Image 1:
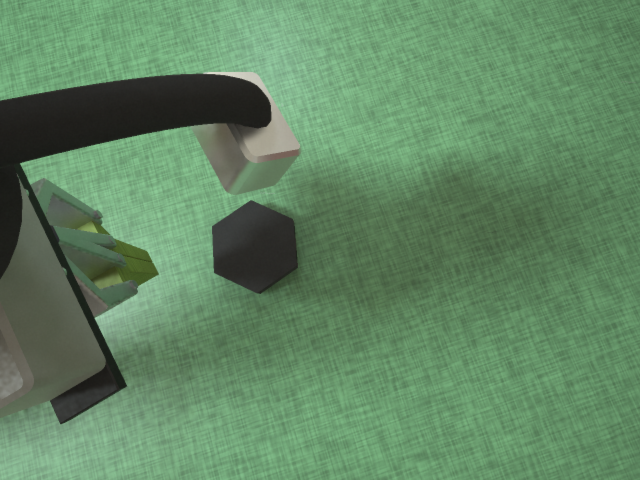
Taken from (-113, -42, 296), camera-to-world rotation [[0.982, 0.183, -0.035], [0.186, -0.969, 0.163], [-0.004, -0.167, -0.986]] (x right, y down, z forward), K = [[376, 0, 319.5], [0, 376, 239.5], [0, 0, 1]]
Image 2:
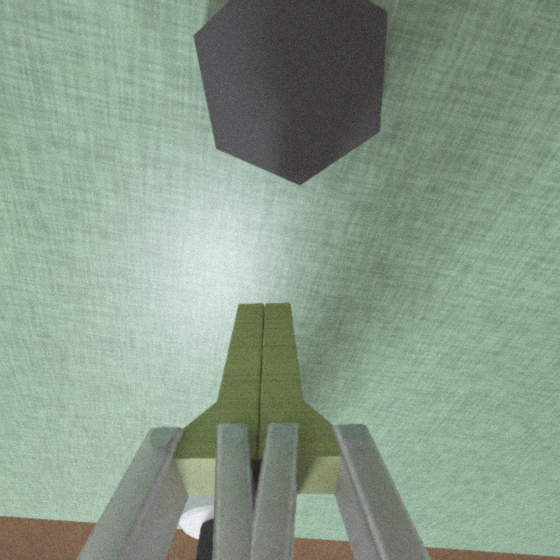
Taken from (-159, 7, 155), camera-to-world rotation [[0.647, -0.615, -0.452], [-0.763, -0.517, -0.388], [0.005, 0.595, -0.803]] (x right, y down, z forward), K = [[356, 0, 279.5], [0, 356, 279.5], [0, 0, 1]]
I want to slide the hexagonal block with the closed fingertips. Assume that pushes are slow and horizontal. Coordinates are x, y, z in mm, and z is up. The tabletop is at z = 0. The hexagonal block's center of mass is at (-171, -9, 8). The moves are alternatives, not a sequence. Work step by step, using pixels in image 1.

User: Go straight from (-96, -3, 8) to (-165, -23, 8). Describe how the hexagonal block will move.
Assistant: Center of mass: (255, 247)
Path: (352, 257) to (259, 265)
Looking along the push, its line passes 15 mm left of the center of mass.
Pushing on the left turns it clockwise.
Answer: It slides, and turns clockwise by about 30° (seen from above).

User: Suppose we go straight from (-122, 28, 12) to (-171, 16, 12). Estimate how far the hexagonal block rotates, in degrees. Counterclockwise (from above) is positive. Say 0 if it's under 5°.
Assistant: Center of mass: (255, 247)
Path: (326, 211) to (261, 214)
Looking along the push, its line passes 25 mm right of the center of mass.
Pushing on the right turns it counterclockwise.
Answer: 28
